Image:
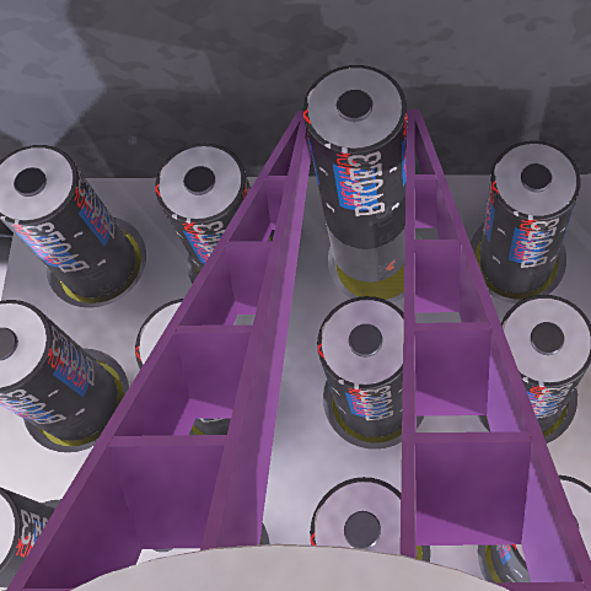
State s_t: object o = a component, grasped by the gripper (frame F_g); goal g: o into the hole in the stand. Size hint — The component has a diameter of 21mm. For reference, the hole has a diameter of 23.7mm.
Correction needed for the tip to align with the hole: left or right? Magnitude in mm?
right, 1.4 mm
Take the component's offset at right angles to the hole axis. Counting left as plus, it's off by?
1.4 mm
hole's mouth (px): (377, 258)
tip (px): (370, 246)
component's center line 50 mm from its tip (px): (360, 155)
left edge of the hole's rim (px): (335, 263)
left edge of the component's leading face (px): (332, 250)
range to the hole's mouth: 25.8 cm
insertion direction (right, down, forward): [0.00, 0.41, 0.91]
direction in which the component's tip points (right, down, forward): [-0.01, 0.41, 0.91]
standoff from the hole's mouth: 8.5 mm
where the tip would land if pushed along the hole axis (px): (372, 258)
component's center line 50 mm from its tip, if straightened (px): (359, 155)
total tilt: 0.3 degrees
